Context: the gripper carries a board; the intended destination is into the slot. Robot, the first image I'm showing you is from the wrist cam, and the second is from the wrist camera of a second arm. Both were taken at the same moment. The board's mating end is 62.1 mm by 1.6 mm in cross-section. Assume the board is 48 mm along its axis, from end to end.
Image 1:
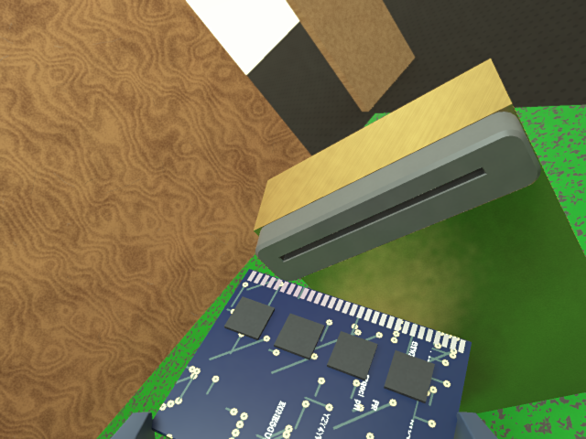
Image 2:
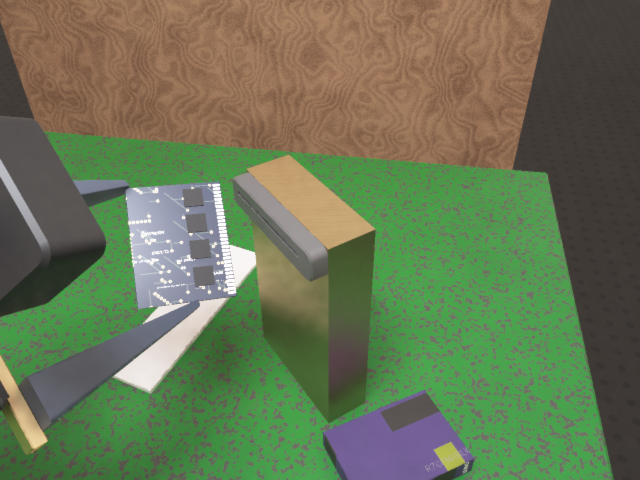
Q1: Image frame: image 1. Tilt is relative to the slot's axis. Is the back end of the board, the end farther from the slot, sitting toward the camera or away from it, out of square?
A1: Away from it
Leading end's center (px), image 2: [228, 237]
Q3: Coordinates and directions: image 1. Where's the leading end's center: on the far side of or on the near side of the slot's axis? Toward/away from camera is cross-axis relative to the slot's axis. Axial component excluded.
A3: Far side
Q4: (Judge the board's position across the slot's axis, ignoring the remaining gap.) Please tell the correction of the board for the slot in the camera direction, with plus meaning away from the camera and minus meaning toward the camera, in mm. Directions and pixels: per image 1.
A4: -15.6 mm
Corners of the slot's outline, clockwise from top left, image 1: [281, 256], [479, 169], [482, 175], [285, 260]
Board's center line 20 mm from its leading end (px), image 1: [325, 368]
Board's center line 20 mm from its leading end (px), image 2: [188, 241]
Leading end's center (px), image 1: [352, 304]
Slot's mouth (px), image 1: [371, 220]
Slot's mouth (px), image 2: [265, 222]
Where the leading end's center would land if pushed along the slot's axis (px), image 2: [256, 226]
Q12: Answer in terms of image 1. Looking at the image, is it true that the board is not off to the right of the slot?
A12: Yes
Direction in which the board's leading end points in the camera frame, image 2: [0.95, -0.10, 0.29]
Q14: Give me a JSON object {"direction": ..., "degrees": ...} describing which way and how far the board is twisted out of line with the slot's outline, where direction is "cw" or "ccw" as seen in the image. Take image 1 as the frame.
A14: {"direction": "cw", "degrees": 36.0}
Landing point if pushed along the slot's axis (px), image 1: [354, 259]
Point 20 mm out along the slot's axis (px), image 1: [370, 275]
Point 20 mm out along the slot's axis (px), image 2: [229, 235]
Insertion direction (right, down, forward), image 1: [0.11, -0.66, 0.75]
